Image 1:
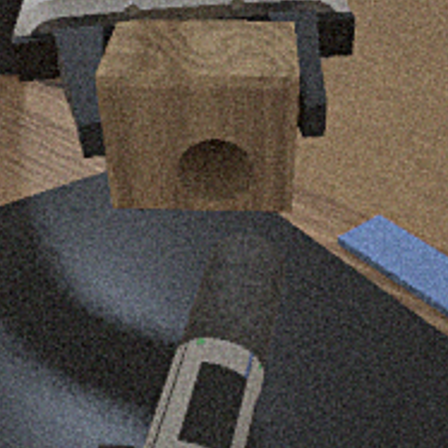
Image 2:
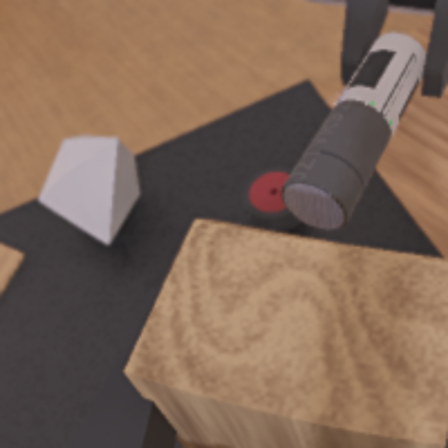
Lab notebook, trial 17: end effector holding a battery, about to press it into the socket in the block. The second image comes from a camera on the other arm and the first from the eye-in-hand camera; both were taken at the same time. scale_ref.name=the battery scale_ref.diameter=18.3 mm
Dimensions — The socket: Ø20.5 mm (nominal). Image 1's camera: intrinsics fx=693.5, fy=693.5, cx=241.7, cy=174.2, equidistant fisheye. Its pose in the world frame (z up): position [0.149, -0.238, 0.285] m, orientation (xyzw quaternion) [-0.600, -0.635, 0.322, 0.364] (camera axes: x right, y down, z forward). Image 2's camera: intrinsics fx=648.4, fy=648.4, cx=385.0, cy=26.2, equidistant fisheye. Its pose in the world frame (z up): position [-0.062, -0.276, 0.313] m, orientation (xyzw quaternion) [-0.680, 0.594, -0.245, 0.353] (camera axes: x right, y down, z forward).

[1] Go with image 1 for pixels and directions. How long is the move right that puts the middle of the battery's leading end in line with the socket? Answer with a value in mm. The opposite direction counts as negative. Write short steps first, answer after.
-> Leading end at (248, 262), socket at (215, 171)
Gap along the axis ≈ 29.8 mm
Pushed straight in, it lands at (250, 184)
Its miss has a component of 35.1 px right
Scale that way ≈ 3.77 px/mm
Offset = 35.1 / 3.77 = 9.3 mm
=> -9.3
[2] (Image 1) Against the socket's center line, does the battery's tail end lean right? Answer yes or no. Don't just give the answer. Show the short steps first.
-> Leading end at (248, 262)
30 mm back along its center line: (220, 361)
If it were straight, that would be at (246, 364)
The difference has a component of 25.7 px left
At about 4.93 px/mm, that's 25.7 / 4.93 = 5.2 mm
Its tail end leans asin(5.2 / 30) = 10° that way, so its leading end points right
=> No
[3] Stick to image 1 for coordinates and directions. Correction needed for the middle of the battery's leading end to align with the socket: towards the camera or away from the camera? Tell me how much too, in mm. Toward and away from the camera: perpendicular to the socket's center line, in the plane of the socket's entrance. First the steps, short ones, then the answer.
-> Image 1: leading end at (248, 262), socket at (215, 171)
Image 2: leading end at (313, 207), socket at (317, 306)
Let g be the gap along the axis, d the offset away from image 1's camera, and s the offset to the right in image 1
s ≈ 9.3 mm
In image 1 it looks 20.5 mm out along the axis: 0.6 g + 0.8 d - 0.03 s = 20.5
In image 2 it looks 23.5 mm out along the axis: 0.88 g - 0.45 d - 0.12 s = 23.5
Solving: g = 29.8 mm, d = 3.6 mm
=> Towards, 3.6 mm
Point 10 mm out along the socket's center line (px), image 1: (213, 195)
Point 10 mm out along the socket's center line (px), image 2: (328, 269)
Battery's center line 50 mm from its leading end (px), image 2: (384, 85)
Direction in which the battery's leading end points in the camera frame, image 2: [-0.35, 0.54, -0.76]
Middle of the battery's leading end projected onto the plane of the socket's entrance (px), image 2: (279, 308)
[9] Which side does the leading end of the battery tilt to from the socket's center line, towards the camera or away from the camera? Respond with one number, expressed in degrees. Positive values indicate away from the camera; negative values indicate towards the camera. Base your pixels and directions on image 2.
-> 3
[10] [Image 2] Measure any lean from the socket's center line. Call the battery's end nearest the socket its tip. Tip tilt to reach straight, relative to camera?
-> 3° toward the camera.
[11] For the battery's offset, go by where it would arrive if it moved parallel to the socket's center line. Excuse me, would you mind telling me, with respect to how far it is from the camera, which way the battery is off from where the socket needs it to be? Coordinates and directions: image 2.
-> Too far from the camera
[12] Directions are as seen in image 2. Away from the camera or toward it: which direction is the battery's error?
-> Away from the camera.
